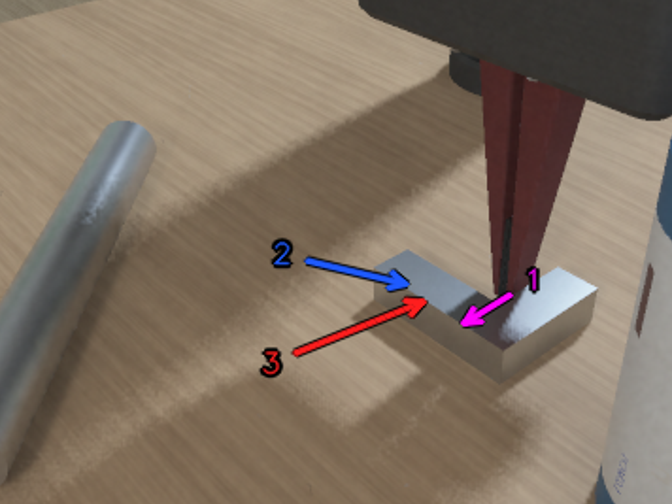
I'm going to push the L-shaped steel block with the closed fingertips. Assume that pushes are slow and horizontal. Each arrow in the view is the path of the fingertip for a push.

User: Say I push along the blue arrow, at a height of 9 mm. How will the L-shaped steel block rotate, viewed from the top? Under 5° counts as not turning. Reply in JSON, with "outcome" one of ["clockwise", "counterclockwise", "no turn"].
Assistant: {"outcome": "no turn"}
